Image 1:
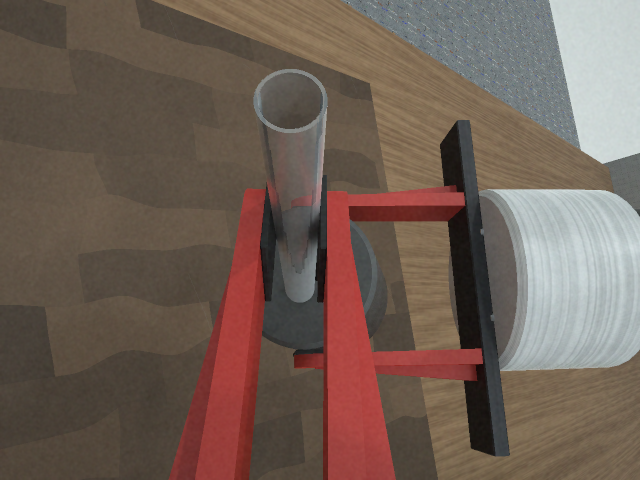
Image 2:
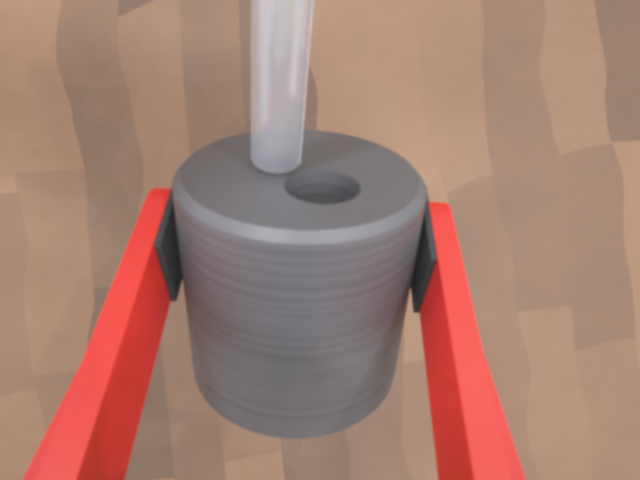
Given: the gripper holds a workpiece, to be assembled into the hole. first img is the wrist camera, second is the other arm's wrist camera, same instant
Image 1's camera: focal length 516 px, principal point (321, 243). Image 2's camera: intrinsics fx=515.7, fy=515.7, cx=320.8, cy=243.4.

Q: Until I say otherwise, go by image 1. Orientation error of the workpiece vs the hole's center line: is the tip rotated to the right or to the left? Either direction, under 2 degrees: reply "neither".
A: Left

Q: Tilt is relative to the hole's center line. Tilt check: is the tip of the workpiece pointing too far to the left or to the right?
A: left
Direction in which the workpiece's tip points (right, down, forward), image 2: [-0.10, 0.70, 0.71]
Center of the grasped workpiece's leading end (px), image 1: (299, 288)

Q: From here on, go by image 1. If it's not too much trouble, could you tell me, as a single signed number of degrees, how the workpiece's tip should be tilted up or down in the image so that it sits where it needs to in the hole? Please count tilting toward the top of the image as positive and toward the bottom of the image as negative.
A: +3°

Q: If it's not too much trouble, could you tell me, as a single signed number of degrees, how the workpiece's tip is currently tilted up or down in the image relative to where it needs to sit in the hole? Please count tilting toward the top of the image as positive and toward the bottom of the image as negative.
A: -3°
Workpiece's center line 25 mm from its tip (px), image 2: (281, 43)
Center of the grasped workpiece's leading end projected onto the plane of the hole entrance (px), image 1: (301, 289)
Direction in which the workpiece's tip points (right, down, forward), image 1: [-0.03, 0.31, 0.95]
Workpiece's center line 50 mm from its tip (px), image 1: (297, 246)
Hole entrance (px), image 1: (322, 260)
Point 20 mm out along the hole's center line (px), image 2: (328, 86)

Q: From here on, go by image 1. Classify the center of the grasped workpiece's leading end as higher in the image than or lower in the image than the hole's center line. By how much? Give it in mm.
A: Lower, 10.3 mm
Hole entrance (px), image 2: (322, 186)
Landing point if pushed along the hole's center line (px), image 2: (276, 166)

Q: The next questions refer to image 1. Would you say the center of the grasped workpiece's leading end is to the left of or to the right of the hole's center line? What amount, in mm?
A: Left, 8.0 mm
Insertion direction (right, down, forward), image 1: [0.19, 0.25, 0.95]
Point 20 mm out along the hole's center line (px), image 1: (310, 247)
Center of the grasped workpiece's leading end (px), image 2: (276, 158)
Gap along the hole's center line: 2.0 mm
